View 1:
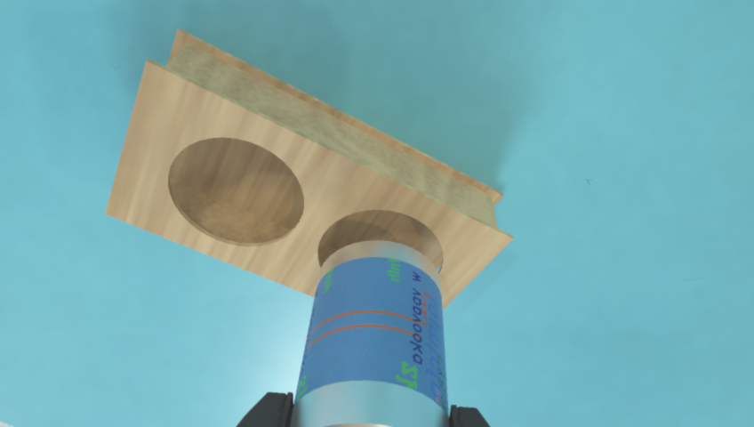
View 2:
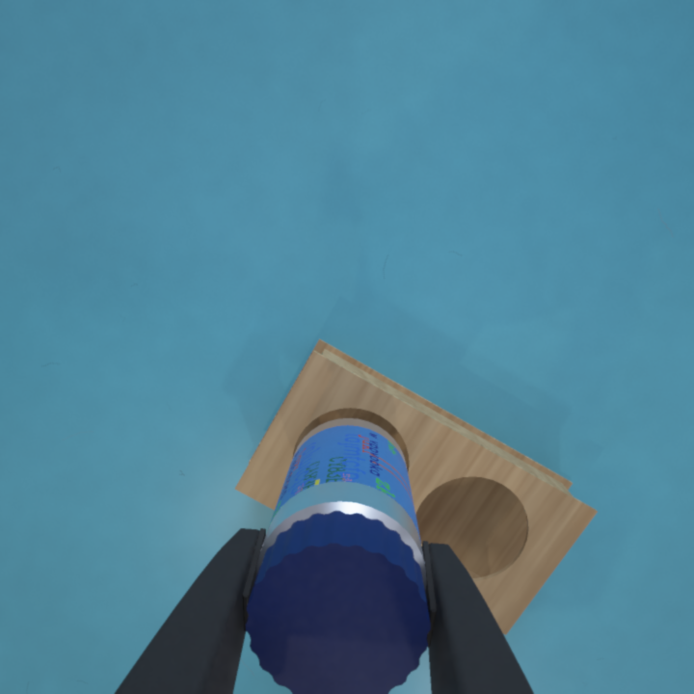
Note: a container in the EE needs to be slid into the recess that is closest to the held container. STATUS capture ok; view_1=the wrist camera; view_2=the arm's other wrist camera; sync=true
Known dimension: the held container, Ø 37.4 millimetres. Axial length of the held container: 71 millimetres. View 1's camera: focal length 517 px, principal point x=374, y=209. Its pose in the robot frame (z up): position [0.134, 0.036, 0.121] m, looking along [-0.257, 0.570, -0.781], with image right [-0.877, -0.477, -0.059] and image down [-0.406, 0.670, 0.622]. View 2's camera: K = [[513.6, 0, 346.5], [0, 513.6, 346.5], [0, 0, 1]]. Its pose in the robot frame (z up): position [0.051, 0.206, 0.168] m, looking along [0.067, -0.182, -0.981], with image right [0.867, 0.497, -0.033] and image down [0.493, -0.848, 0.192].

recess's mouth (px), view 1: x=380, y=259
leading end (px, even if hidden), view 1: x=379, y=281
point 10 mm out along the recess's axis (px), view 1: x=378, y=281
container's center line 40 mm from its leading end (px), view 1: x=371, y=399
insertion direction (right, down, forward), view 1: [0.06, -0.62, 0.78]
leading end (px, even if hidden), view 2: x=348, y=470
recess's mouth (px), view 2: x=350, y=463
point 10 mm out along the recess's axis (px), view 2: x=349, y=476
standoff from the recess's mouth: 0.84 cm
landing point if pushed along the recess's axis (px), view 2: x=349, y=460
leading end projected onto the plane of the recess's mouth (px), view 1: x=381, y=261

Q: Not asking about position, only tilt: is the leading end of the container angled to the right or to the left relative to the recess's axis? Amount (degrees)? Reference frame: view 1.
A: 0°

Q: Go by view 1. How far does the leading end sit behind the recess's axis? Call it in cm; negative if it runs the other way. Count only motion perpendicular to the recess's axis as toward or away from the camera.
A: 0.13

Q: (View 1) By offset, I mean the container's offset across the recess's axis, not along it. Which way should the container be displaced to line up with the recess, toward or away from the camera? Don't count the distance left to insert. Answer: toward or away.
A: toward

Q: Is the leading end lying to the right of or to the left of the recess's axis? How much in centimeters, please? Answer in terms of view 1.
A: right, 0.04 cm

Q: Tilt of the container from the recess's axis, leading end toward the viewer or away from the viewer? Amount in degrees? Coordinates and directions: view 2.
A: 0°

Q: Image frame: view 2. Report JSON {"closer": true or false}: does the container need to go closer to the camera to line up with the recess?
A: {"closer": false}

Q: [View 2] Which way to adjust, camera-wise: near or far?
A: Far.
